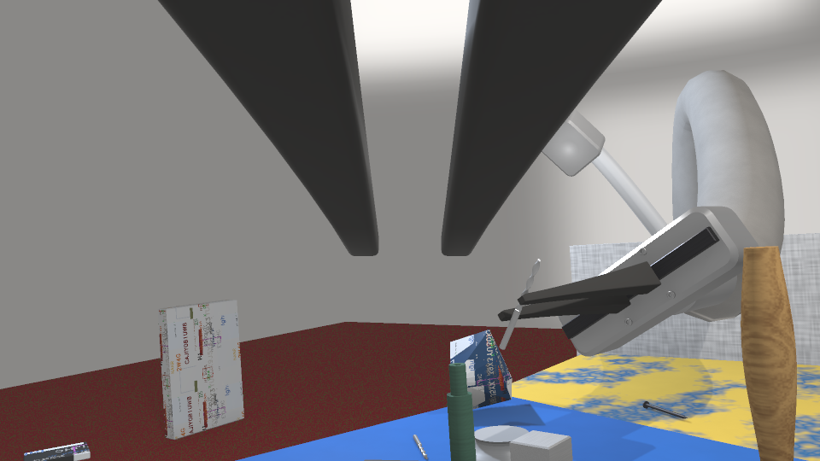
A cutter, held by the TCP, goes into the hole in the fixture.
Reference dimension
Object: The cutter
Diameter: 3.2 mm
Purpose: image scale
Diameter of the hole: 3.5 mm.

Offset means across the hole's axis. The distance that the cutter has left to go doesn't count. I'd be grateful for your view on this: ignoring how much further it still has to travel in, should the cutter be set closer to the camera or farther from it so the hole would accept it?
closer
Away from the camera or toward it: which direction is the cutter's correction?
Toward the camera.
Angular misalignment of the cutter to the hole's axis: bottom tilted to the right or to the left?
Left
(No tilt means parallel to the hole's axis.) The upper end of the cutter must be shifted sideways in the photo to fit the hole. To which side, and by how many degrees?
Left, 23°
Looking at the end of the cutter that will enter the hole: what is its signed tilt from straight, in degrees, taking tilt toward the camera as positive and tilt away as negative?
-22°
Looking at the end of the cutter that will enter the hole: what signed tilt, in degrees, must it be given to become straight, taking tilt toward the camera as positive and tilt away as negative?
22°
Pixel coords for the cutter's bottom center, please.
(502, 348)
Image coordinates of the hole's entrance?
(457, 364)
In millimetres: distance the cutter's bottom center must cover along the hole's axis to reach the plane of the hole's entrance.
2.1 mm
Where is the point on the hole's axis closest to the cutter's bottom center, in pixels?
(456, 360)
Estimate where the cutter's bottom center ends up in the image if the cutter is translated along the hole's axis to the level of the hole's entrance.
(502, 352)
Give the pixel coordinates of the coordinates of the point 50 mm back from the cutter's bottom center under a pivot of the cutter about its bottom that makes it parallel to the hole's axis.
(495, 252)
